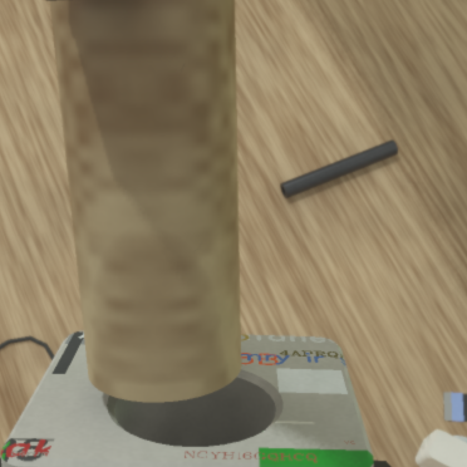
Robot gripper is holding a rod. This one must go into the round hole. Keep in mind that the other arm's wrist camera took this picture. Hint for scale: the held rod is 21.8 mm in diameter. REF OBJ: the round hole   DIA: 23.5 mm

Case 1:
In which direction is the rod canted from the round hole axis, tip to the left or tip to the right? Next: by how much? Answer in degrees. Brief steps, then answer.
Tip at x=165, y=366
30 mm back along its center line: x=153, y=155
If it were straight, that would be at x=164, y=156
The difference has a component of 11.2 px to the left
At about 7.86 px/mm, that's 11.2 / 7.86 = 1.4 mm
Its rear end leans asin(1.4 / 30) = 3° that way, so its tip points to the right
=> 3° right
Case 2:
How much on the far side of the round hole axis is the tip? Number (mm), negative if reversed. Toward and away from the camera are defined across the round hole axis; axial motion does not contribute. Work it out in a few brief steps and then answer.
Tip at x=165, y=366, round hole at x=196, y=400
Gap along the axis ≈ 4.9 mm
Pushed straight in, it lands at x=165, y=397
Its miss has a component of 3.8 px further from the camera
Scale that way ≈ 3.23 px/mm
Offset = 3.8 / 3.23 = 1.2 mm
=> +1.2
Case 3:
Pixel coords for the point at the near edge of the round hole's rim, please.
x=197, y=443
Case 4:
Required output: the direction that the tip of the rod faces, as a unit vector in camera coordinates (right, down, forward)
[0.00, 0.93, 0.37]
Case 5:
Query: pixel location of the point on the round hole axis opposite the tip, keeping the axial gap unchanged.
x=196, y=370
